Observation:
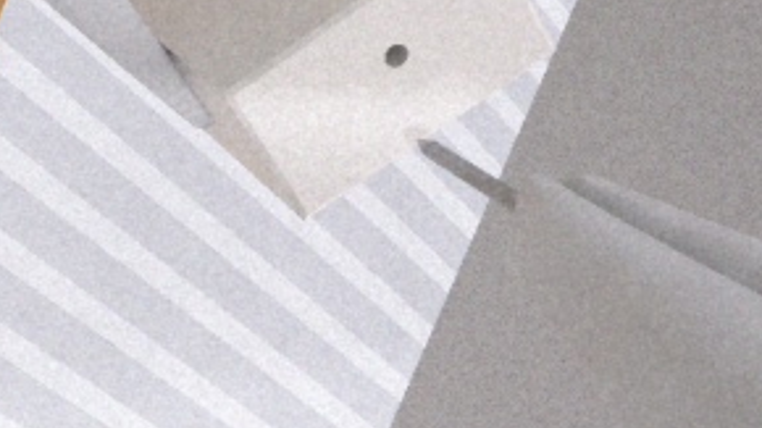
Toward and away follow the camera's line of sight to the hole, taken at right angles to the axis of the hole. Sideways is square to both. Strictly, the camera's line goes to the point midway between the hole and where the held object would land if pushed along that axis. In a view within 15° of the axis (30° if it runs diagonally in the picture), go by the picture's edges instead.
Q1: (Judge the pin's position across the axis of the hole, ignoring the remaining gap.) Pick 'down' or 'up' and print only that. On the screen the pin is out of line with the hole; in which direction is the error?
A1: down
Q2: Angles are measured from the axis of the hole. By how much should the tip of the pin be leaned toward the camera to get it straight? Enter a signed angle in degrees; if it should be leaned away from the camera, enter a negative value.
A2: 3°
